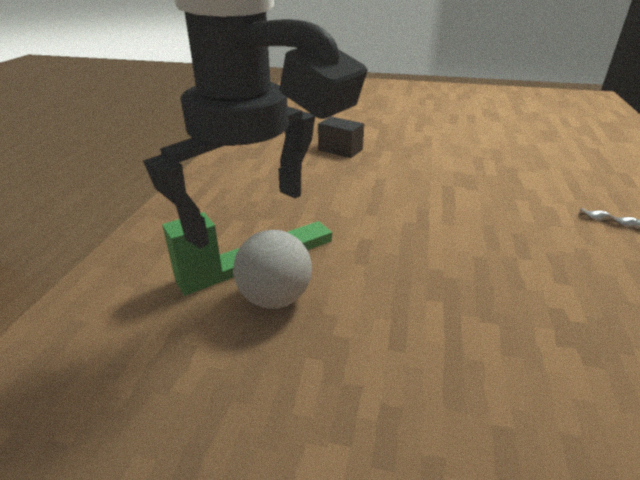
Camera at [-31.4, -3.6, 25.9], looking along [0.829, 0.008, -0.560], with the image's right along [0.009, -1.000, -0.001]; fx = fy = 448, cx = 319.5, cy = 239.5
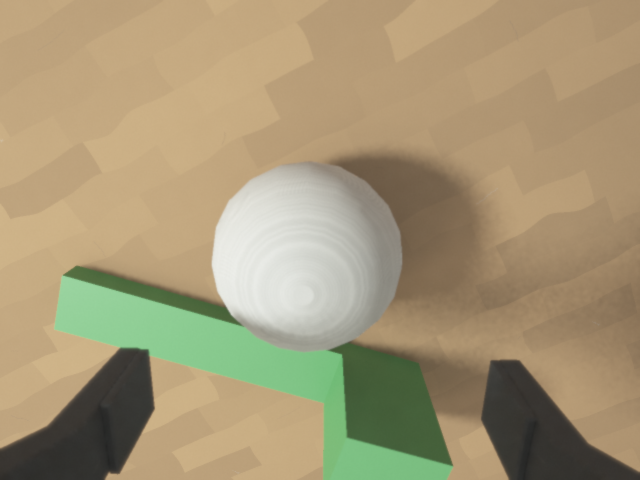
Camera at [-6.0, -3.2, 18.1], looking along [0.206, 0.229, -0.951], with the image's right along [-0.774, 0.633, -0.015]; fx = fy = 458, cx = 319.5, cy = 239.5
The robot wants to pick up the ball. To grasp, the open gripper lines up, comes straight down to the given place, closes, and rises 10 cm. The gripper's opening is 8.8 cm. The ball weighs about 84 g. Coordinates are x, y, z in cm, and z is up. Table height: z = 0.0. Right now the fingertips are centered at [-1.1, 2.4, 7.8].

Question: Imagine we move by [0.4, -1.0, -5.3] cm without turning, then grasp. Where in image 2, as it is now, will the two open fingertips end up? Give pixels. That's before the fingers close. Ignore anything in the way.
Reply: [177, 280] and [414, 287]

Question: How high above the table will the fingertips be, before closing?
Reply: 2.5 cm

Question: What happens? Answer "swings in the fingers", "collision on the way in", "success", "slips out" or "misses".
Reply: success

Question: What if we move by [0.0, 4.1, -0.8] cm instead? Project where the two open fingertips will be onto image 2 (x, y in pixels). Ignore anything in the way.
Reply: [260, 455] and [551, 464]

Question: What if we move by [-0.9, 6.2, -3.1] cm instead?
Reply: [327, 429] and [574, 438]

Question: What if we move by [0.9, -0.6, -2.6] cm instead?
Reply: [148, 331] and [423, 339]

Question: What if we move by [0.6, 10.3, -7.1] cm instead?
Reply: [358, 442] and [546, 448]

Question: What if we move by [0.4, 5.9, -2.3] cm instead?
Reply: [291, 460] and [547, 469]

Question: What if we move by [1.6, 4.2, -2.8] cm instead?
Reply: [234, 435] and [484, 443]
